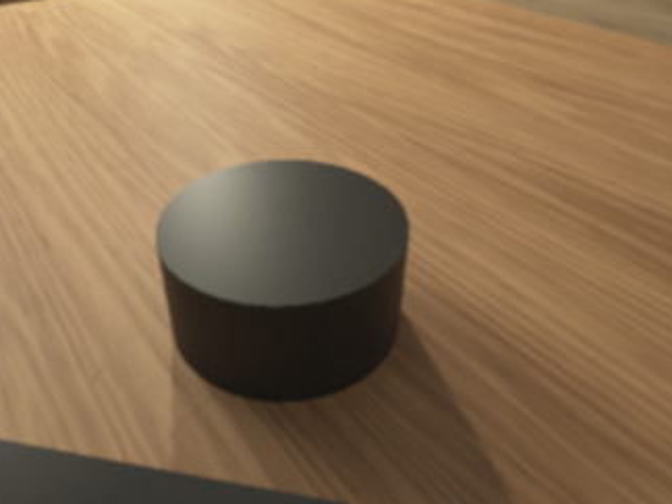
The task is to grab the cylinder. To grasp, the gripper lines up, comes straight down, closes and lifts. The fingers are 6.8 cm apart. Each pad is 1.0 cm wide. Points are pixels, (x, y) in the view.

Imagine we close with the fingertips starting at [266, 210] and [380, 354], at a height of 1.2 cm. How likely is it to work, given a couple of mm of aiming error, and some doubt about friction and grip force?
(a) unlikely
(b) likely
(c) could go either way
c
